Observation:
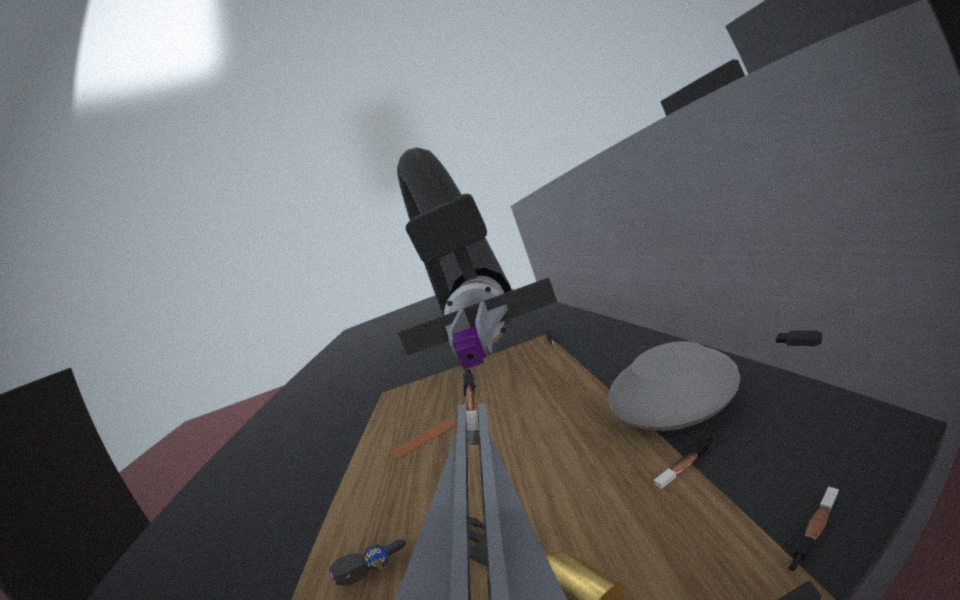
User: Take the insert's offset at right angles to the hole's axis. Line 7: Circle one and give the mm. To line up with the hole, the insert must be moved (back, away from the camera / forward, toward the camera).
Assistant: Back, away from the camera, 2.7 mm

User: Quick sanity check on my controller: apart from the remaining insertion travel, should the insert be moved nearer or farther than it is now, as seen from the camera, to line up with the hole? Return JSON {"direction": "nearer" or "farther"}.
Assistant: {"direction": "farther"}

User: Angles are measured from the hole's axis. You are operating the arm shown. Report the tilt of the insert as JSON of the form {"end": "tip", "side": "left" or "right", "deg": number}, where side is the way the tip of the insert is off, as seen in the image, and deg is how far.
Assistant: {"end": "tip", "side": "left", "deg": 2}

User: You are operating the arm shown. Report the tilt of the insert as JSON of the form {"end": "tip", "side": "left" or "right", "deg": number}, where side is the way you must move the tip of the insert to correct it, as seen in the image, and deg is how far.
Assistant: {"end": "tip", "side": "right", "deg": 2}

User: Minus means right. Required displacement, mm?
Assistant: -1.3 mm

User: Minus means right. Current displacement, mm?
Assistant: 1.3 mm

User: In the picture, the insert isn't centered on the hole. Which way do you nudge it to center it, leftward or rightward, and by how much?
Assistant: Rightward, 1.3 mm
